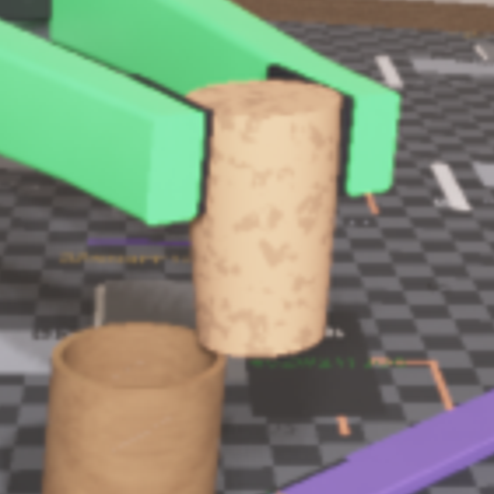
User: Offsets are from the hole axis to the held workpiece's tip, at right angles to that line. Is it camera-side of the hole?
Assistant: No.
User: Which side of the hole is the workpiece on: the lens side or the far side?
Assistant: the far side
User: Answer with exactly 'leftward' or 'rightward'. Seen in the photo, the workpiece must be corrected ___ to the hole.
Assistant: leftward
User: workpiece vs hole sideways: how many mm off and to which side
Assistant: 18.4 mm, right
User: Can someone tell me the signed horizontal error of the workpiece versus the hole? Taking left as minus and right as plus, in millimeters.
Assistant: +18.4 mm
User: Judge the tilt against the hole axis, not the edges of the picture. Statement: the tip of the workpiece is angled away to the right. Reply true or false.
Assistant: true
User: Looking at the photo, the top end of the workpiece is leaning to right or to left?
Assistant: left
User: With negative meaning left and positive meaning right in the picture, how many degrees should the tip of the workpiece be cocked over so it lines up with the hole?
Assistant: -4.3°
